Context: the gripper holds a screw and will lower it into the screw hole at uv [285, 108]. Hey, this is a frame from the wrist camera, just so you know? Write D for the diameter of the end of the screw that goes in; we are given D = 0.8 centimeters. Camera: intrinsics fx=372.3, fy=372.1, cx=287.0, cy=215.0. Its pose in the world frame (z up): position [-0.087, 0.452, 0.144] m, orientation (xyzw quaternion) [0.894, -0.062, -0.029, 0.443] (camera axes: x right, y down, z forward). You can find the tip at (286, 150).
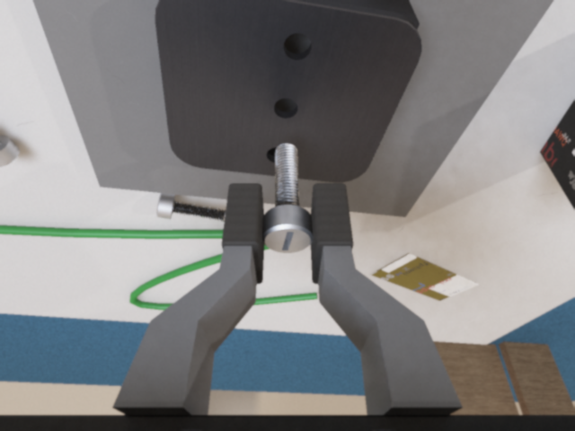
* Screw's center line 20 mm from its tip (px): (287, 193)
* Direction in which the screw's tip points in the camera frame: [-0.01, -0.80, 0.60]
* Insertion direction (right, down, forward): [0.00, -0.80, 0.61]
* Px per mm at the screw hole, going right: 2.8
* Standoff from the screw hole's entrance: 11.9 mm
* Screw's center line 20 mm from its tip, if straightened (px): (286, 193)
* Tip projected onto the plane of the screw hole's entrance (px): (286, 129)

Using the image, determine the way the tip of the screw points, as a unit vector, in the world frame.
[-0.01, 0.02, -1.00]

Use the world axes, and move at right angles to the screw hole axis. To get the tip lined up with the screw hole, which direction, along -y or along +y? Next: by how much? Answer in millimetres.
9.3 mm +y

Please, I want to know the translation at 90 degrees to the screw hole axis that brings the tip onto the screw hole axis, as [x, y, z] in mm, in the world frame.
[1.1, 9.3, 0.0]

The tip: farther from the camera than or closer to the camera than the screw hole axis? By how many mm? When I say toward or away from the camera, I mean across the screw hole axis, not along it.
9.4 mm farther

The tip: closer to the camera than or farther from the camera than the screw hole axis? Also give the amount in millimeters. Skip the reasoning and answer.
9.4 mm farther
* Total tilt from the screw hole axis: 1°
